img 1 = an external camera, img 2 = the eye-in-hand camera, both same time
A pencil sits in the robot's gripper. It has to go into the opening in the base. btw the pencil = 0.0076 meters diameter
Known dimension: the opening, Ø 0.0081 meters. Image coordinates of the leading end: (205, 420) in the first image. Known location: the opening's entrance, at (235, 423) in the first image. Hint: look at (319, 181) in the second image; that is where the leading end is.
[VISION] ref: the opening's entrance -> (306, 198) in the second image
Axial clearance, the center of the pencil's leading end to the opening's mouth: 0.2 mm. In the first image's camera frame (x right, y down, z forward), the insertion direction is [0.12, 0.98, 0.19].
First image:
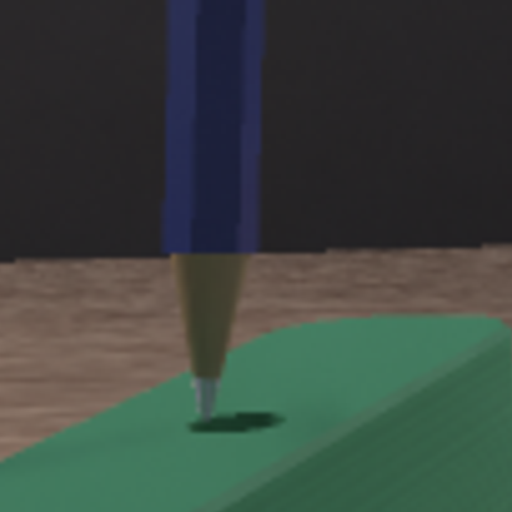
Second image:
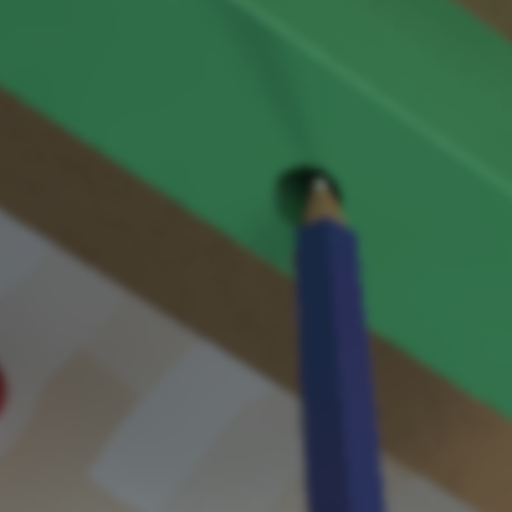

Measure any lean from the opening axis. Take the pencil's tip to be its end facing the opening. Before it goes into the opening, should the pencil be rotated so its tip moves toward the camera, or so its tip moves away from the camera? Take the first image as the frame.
It should be rotated so its tip moves away from the camera.
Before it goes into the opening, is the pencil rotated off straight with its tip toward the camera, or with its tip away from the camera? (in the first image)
It's rotated with its tip toward the camera.
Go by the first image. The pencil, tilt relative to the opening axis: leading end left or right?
left
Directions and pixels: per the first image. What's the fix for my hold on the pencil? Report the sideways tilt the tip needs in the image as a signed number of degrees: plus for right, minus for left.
6°
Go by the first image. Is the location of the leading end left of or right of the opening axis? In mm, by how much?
left, 2 mm
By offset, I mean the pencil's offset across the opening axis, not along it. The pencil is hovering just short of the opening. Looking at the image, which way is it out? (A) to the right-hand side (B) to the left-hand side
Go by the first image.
B
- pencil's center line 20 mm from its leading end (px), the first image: (212, 176)
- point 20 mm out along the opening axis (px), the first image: (214, 179)
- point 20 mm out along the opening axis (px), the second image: (285, 271)
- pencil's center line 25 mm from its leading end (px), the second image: (329, 304)
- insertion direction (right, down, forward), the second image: [0.00, -0.46, 0.89]
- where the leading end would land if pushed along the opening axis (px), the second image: (319, 181)
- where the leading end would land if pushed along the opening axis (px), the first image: (206, 423)
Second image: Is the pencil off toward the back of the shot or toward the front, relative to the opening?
Toward the front
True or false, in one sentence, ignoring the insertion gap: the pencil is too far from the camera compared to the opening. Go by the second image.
False, it is not too far from the camera.
